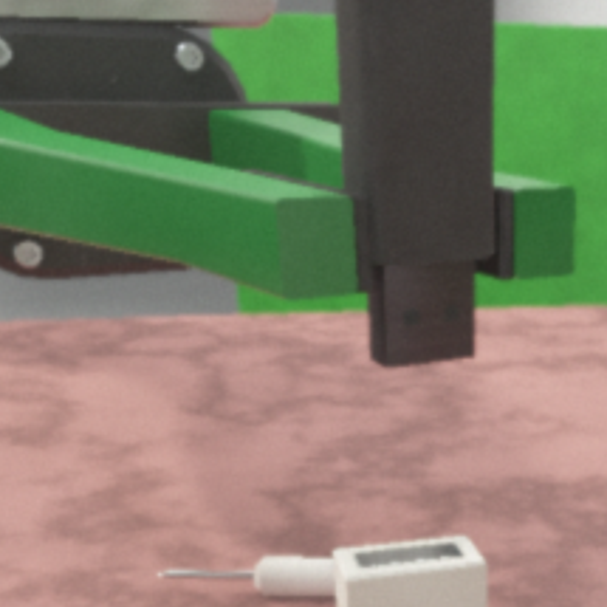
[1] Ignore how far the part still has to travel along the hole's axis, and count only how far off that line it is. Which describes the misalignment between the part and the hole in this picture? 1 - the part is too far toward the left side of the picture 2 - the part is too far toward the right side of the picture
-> 2
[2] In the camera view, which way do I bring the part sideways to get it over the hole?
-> To the left
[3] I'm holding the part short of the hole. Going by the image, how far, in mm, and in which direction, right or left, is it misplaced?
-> 2.7 mm, right
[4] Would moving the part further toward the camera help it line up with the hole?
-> Yes
